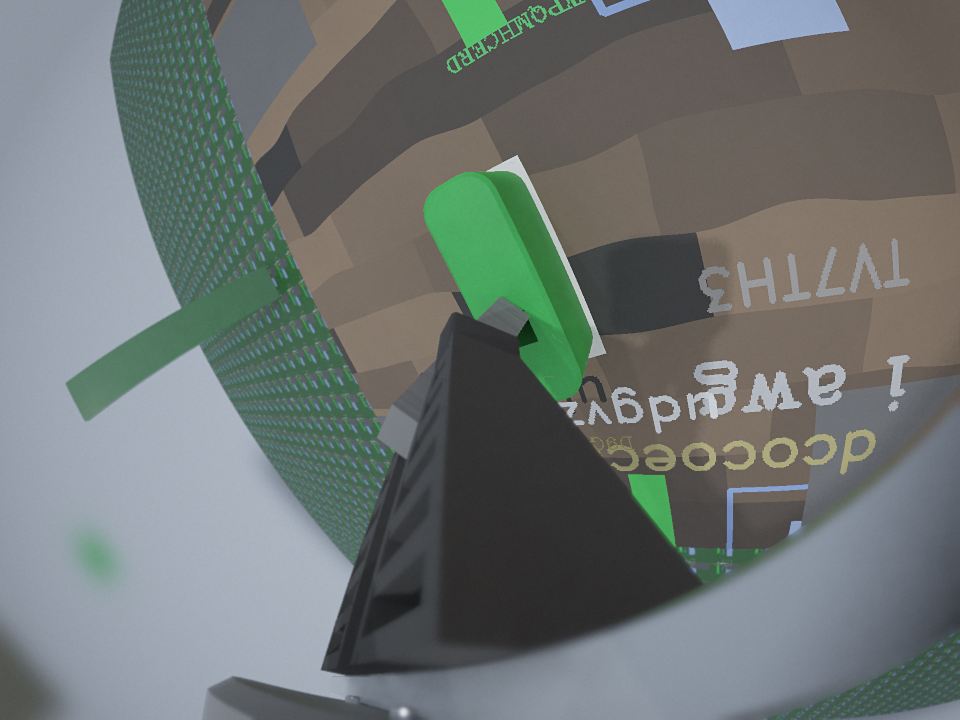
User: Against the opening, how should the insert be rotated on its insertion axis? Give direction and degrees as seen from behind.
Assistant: Clockwise 34°
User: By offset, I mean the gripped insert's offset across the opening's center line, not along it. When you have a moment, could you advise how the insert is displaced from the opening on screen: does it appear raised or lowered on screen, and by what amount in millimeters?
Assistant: Raised, 4.6 mm
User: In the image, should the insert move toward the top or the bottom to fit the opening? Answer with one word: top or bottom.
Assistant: bottom
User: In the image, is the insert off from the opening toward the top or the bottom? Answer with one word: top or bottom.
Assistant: top
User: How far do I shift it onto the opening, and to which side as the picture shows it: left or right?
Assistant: 2.7 mm to the right
